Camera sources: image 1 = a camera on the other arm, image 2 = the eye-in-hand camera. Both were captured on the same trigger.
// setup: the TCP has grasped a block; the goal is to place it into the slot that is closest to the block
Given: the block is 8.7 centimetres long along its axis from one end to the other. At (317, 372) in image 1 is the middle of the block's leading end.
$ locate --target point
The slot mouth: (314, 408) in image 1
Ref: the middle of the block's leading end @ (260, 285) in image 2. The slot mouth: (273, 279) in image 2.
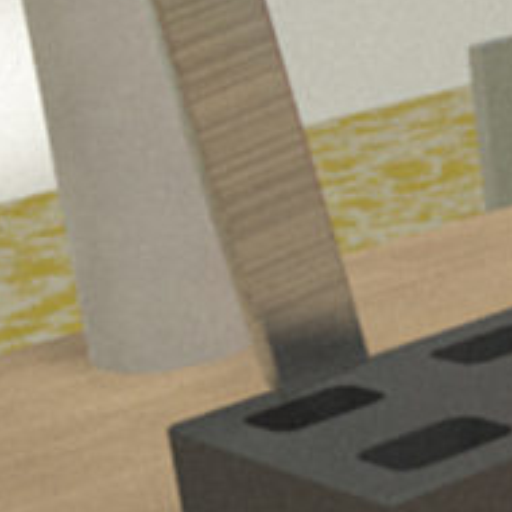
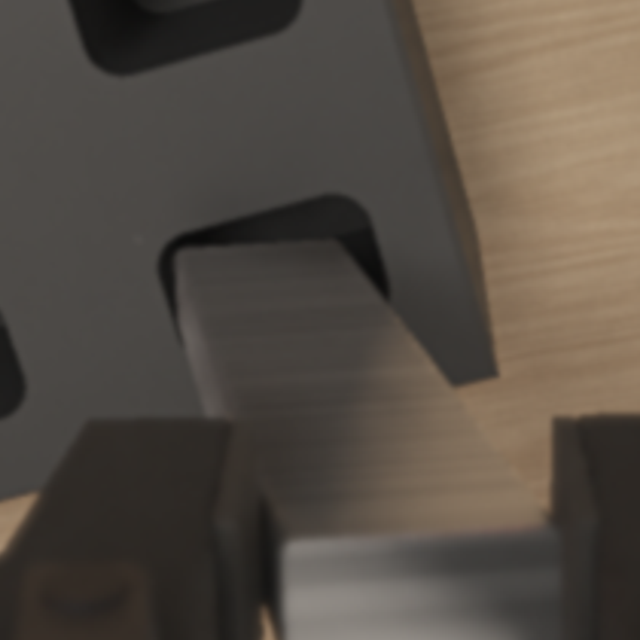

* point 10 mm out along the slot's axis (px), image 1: (306, 353)
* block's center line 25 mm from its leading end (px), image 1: (277, 241)
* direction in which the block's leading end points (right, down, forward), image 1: [0.31, 0.84, 0.45]
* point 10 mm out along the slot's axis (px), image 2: (268, 310)
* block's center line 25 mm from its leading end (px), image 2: (291, 345)
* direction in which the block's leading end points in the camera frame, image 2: [-0.08, -0.20, 0.98]
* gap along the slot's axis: 6.6 mm
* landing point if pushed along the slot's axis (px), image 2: (263, 266)
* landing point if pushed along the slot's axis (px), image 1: (323, 408)

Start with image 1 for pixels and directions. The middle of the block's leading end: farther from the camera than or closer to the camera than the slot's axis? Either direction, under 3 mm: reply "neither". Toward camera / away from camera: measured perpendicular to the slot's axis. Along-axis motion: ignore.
neither

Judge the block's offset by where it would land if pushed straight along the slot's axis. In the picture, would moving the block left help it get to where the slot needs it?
Yes

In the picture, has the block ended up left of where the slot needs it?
No

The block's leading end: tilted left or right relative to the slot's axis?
right

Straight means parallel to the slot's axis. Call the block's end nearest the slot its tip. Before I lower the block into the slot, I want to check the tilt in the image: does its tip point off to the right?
Yes

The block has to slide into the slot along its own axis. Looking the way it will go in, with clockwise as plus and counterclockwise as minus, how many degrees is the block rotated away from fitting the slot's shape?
+14.5°

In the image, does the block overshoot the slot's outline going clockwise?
Yes.

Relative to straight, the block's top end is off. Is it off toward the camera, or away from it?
toward

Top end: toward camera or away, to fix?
away

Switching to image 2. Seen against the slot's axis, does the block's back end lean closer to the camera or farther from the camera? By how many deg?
7.4° closer
